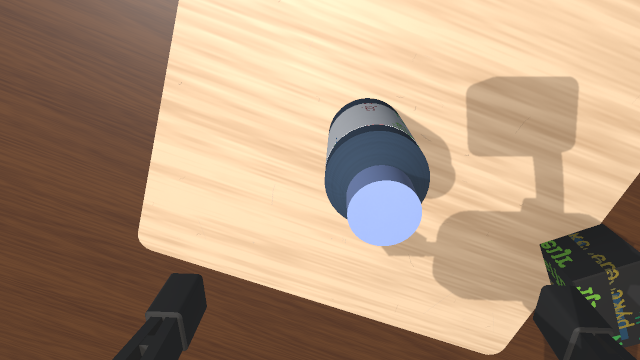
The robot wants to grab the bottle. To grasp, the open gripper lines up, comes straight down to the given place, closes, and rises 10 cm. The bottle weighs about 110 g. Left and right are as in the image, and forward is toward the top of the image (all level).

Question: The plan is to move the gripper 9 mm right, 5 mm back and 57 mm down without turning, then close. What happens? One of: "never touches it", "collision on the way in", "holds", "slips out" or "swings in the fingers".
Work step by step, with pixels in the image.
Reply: Open fingertips: (268, 214) and (491, 219)
Their height above the table: 82 mm
Way in: clear.
The fingers overlap it by 22 mm from their tips.
They meet a corner or a slope.
That's too steep for friction to hold.
Answer: slips out

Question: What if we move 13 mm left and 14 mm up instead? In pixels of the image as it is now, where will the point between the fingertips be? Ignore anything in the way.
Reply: (321, 331)
